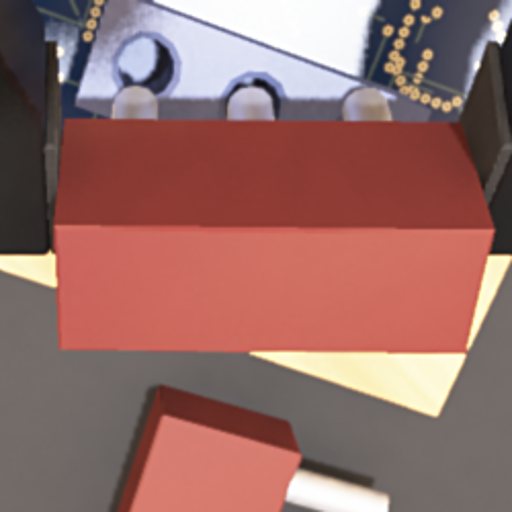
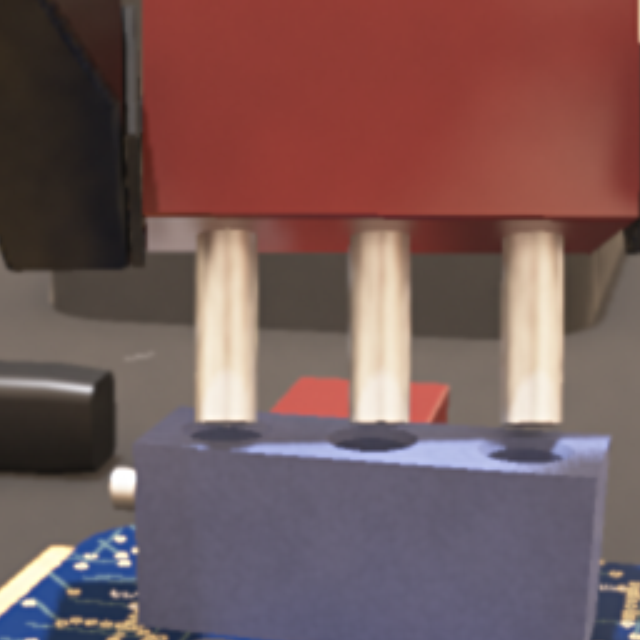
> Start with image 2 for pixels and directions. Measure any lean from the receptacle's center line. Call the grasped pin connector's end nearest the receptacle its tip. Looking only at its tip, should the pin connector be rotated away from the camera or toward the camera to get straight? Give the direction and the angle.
Away from the camera, 20.7°
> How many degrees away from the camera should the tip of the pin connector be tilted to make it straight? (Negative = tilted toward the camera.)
20.7°
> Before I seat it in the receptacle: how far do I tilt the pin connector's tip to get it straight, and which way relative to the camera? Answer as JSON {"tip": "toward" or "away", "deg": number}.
{"tip": "away", "deg": 20.7}
